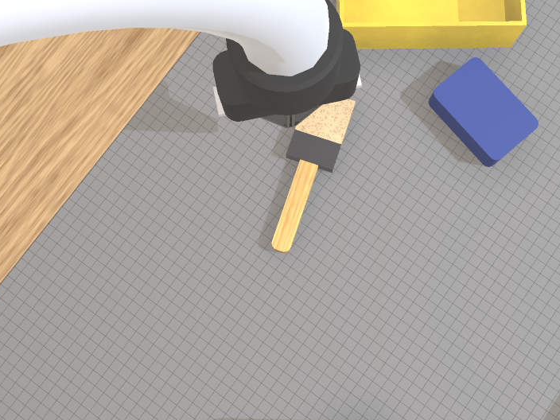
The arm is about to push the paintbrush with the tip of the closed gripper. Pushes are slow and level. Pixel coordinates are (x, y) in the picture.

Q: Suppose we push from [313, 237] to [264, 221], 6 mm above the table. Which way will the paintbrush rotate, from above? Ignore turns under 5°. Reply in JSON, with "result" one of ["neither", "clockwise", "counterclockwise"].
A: {"result": "clockwise"}

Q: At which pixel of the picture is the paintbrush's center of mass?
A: [311, 158]

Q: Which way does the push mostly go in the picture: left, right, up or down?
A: left
